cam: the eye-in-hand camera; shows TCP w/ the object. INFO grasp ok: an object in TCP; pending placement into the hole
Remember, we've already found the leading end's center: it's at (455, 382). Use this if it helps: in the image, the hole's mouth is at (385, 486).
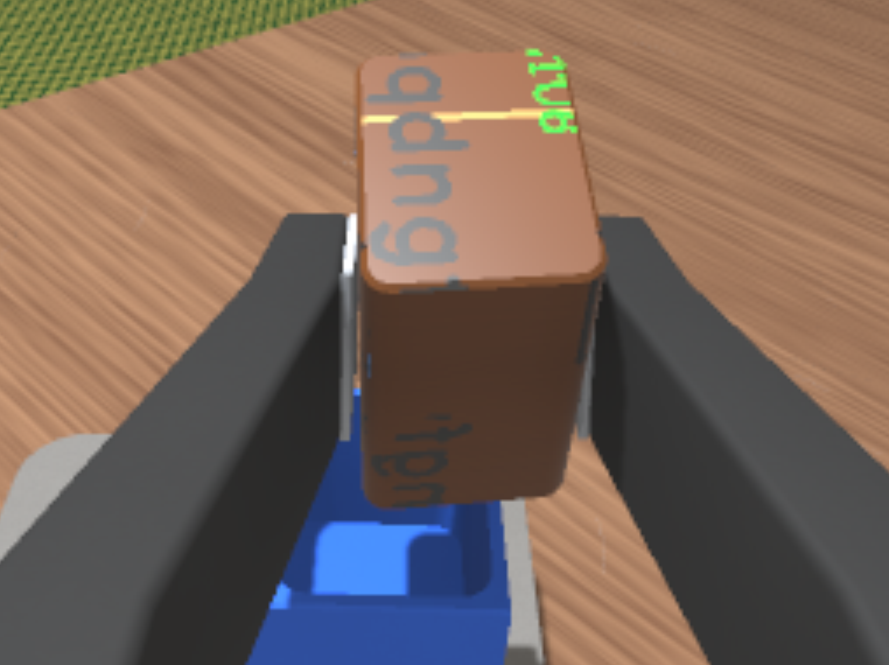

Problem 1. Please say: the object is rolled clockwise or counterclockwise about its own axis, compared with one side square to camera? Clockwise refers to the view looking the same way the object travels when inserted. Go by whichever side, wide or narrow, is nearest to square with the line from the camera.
Counterclockwise

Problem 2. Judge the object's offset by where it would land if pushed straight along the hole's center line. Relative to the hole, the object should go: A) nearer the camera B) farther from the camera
A

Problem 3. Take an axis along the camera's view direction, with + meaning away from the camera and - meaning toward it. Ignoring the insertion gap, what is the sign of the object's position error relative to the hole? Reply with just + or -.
+

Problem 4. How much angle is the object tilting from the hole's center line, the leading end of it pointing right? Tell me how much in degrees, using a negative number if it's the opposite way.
2

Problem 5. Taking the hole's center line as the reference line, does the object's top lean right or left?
Left

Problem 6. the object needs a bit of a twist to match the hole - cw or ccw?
cw

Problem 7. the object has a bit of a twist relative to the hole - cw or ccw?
ccw

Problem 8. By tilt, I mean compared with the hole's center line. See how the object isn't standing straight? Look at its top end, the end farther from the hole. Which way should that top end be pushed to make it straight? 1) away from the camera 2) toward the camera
1

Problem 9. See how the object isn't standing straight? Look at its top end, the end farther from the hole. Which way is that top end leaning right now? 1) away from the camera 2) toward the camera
2

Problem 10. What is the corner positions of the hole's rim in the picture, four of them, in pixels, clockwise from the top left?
(294, 391), (478, 401), (494, 598), (269, 591)

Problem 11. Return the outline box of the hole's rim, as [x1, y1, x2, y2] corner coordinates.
[269, 391, 494, 598]

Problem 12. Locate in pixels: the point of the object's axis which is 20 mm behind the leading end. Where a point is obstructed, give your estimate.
(463, 286)

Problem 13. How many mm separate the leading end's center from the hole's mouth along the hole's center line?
15.8 mm

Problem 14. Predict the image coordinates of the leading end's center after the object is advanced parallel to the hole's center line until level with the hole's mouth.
(441, 483)

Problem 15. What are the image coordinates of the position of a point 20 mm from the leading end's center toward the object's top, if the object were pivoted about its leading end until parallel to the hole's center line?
(474, 244)
